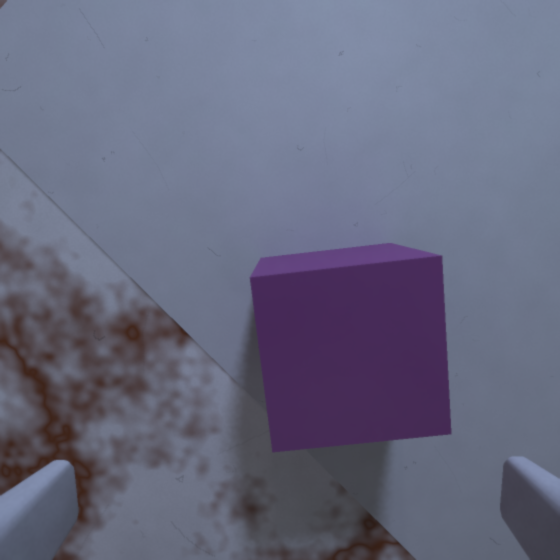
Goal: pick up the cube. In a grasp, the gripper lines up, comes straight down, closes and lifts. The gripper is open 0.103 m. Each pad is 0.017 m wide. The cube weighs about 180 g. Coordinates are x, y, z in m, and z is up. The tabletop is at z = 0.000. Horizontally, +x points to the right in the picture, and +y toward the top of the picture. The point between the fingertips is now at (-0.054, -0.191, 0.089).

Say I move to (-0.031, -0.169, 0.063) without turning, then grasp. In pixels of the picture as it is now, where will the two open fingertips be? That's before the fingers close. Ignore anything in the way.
(189, 365) and (536, 361)

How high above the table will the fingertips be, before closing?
0.063 m

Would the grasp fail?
Yes

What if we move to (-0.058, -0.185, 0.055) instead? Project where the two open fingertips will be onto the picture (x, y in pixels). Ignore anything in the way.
(116, 401) and (433, 398)
